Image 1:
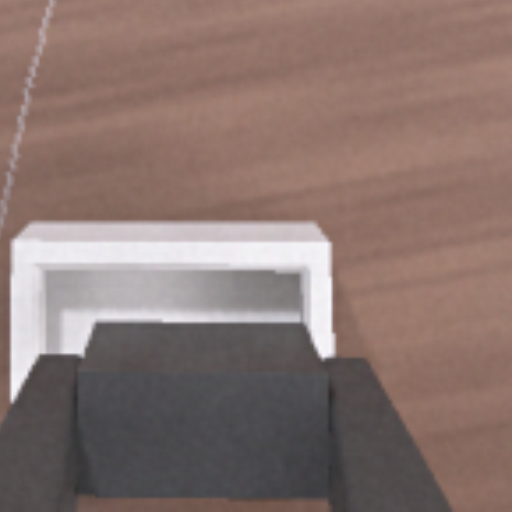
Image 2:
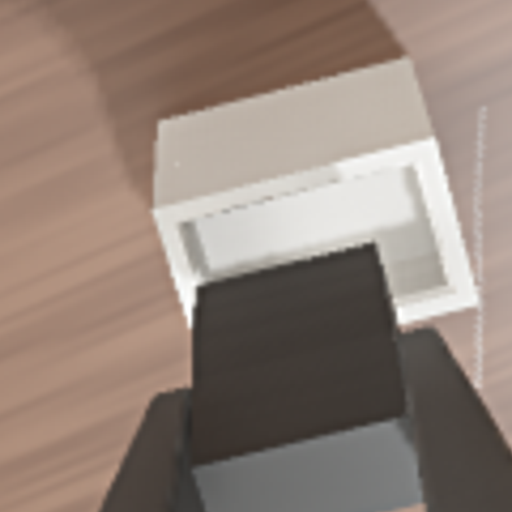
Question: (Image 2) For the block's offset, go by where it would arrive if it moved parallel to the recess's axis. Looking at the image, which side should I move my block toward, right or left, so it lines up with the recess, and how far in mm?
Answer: Right, 3.0 mm
